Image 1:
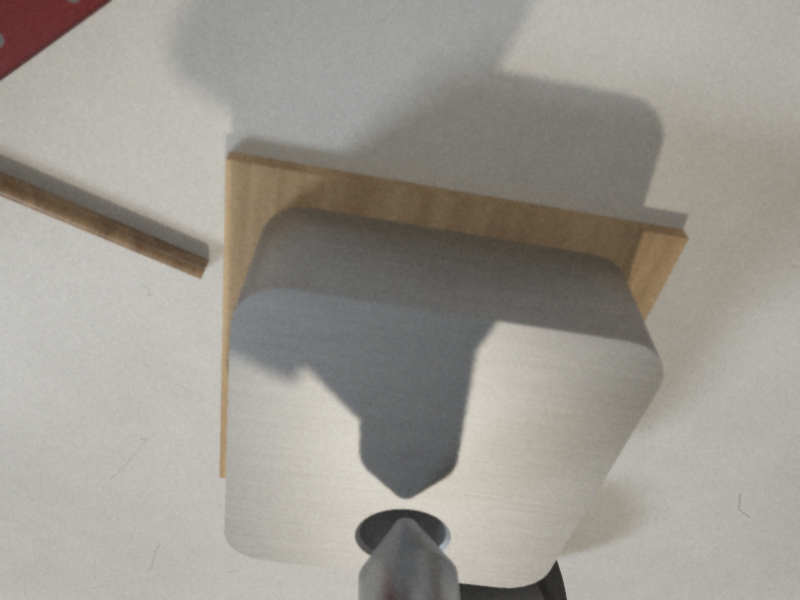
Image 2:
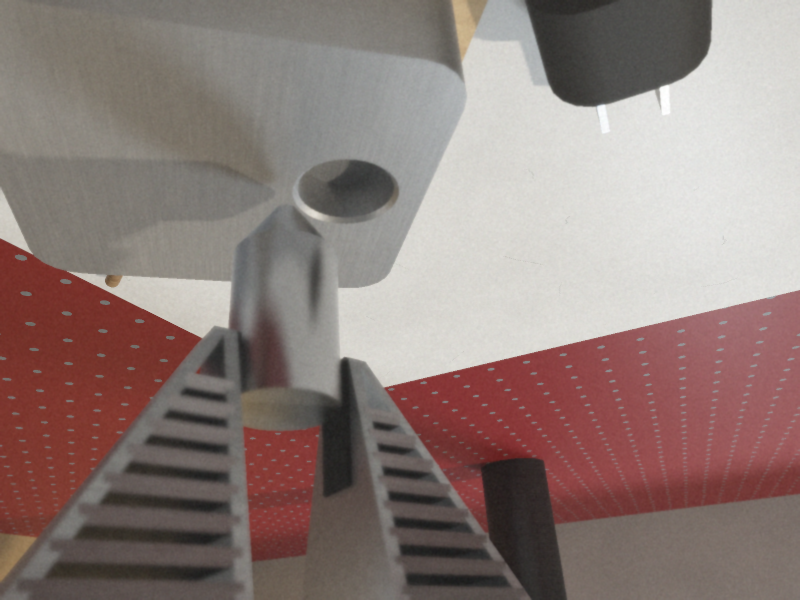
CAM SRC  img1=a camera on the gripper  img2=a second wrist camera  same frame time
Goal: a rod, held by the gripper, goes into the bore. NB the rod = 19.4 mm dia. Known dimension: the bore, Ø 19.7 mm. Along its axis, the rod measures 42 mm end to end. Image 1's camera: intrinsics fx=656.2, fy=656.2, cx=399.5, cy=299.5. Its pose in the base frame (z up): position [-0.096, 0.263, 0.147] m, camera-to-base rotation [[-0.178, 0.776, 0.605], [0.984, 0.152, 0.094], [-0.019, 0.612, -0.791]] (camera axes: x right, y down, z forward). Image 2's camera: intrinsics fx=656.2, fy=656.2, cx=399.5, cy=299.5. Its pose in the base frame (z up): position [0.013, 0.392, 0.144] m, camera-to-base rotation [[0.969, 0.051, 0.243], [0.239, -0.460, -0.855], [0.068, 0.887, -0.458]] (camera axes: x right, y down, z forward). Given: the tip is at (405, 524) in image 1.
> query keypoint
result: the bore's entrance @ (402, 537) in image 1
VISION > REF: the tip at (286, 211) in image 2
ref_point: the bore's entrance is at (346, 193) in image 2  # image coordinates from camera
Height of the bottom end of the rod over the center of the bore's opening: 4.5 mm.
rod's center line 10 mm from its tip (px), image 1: (407, 569)
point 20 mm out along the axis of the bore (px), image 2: (349, 279)
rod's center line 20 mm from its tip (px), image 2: (285, 297)
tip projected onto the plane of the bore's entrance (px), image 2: (286, 193)
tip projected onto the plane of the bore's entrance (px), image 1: (405, 505)

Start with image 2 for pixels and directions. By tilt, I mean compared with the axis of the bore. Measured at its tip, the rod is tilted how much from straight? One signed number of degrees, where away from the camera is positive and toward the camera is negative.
+3.3°

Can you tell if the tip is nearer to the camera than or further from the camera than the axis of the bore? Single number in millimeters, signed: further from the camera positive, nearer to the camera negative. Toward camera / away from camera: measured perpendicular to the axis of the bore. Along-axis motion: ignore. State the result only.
-0.1

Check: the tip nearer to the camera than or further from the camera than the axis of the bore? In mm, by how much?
0.1 mm nearer

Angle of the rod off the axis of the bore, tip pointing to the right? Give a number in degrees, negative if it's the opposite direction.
0.0
